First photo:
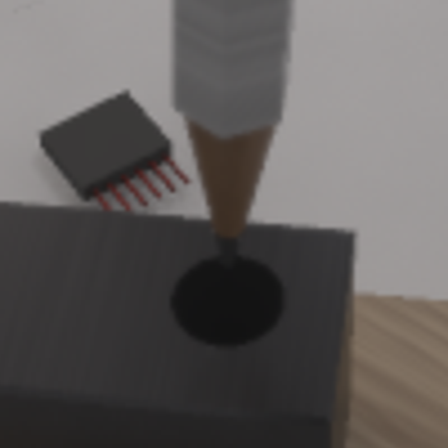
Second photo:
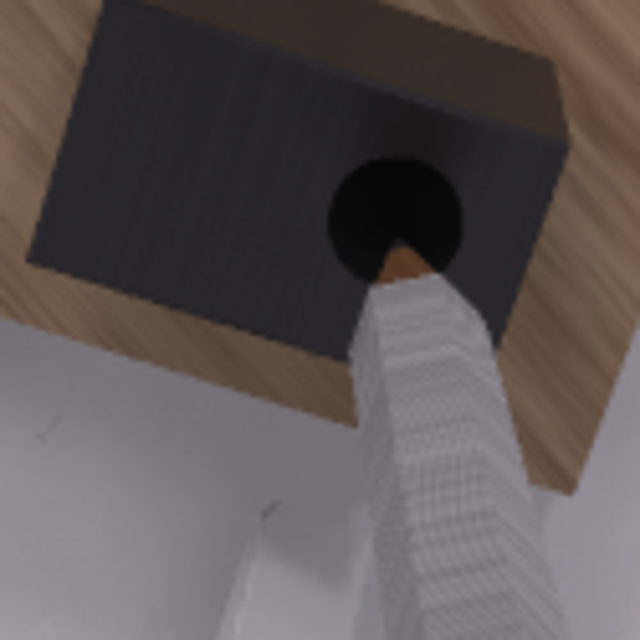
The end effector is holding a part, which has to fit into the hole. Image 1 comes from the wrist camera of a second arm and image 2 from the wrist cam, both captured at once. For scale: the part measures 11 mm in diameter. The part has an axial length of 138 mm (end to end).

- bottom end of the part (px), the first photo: [228, 262]
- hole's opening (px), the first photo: [227, 300]
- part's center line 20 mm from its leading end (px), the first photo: [231, 126]
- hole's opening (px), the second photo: [396, 223]
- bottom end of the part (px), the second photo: [399, 245]
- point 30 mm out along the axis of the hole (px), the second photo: [394, 327]
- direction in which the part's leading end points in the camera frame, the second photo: [-0.09, -0.36, 0.93]
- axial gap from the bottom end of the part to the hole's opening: 0.0064 m
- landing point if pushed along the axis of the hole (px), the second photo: [399, 225]
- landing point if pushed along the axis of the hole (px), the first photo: [231, 300]
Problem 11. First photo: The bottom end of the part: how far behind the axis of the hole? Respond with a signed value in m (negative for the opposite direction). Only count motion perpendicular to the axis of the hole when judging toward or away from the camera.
-0.0001
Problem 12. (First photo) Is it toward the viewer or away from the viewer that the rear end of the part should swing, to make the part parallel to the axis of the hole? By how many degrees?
0.7° away
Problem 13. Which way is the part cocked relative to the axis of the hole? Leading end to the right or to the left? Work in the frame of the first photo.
left
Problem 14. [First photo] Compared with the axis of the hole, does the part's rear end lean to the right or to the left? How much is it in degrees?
3.6° right
